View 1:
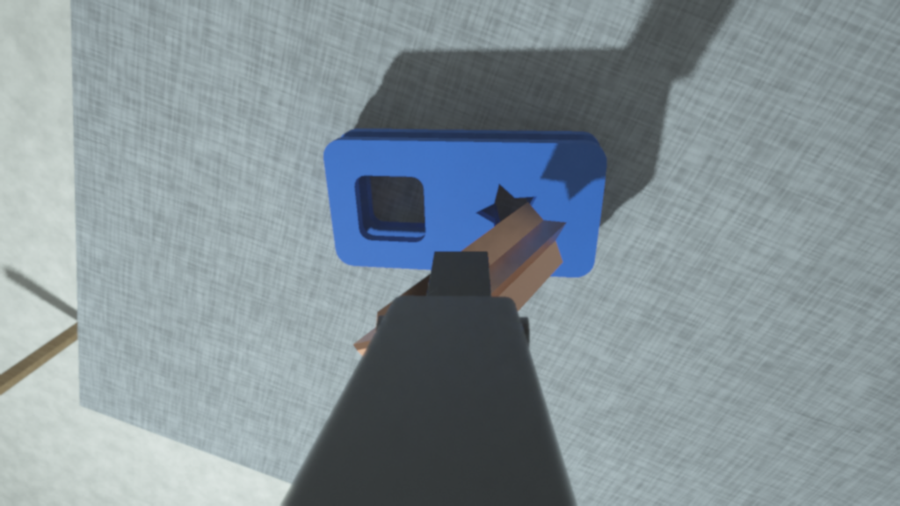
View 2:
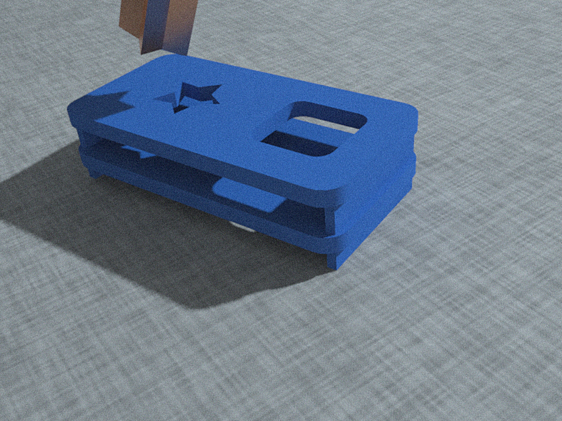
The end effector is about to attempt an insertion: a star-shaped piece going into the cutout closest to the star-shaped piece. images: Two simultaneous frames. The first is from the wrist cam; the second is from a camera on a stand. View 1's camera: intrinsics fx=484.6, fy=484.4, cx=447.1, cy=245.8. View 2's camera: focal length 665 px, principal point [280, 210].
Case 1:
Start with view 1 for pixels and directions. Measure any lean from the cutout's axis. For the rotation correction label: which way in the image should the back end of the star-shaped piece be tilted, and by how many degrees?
Right, 24.1°

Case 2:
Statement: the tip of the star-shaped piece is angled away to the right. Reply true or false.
true

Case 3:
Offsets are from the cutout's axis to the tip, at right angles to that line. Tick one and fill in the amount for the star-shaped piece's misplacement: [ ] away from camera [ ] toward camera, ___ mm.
Away from camera, 0.7 mm

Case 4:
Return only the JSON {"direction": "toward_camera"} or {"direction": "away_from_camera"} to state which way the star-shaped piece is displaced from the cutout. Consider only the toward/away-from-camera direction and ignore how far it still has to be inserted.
{"direction": "away_from_camera"}

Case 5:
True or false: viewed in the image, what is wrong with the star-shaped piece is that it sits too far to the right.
True

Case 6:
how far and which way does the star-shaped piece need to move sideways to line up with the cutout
10.7 mm left
